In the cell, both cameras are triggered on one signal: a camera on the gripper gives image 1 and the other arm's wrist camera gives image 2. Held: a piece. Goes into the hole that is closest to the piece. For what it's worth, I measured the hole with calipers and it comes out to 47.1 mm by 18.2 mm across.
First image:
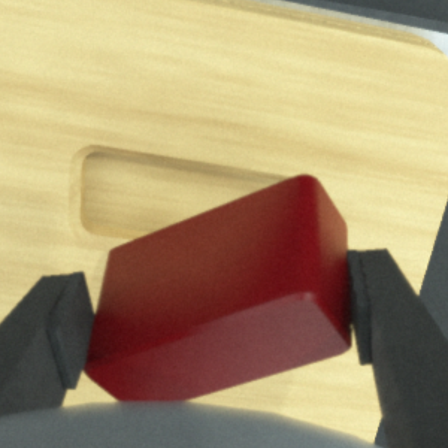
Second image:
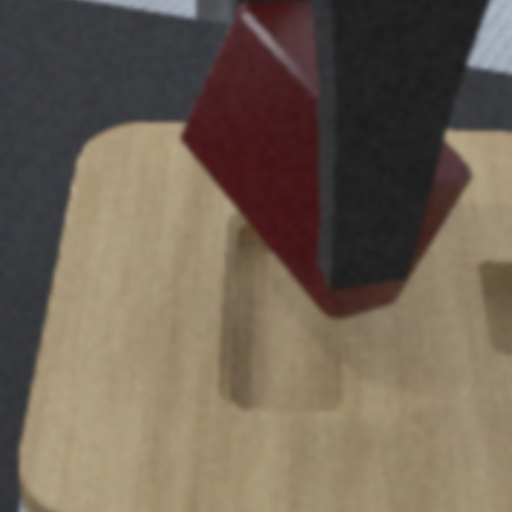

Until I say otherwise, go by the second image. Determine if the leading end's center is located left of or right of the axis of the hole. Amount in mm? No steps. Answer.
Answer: 1.1 mm left
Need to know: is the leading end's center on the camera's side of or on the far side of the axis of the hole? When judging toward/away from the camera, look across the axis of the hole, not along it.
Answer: far side
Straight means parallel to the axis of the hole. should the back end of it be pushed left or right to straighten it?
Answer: left
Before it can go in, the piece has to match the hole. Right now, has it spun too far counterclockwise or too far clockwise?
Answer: counterclockwise
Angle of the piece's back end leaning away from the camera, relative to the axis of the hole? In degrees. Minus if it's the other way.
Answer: 0
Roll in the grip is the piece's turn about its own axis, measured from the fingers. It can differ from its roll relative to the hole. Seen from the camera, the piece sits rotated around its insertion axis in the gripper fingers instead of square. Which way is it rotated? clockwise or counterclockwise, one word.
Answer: counterclockwise
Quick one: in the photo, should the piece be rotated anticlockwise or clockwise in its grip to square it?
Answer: It should be rotated clockwise in its grip.
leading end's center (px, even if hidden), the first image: [225, 240]
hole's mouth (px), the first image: [195, 213]
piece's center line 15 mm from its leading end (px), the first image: [220, 298]
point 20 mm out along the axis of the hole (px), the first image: [190, 254]
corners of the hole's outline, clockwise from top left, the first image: [80, 152], [314, 189], [298, 267], [77, 236]
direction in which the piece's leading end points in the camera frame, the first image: [-0.01, -0.80, 0.60]
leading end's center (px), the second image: [284, 218]
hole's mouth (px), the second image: [287, 301]
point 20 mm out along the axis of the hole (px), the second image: [291, 211]
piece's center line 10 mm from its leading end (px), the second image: [307, 175]
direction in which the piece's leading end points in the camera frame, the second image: [-0.40, 0.75, 0.52]
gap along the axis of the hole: 13.2 mm
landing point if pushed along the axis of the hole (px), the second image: [282, 276]
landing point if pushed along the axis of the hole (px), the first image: [226, 213]
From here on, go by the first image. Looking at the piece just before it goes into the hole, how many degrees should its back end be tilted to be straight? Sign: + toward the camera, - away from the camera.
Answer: +20°
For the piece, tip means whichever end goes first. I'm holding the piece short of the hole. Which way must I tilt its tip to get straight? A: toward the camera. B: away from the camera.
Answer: B
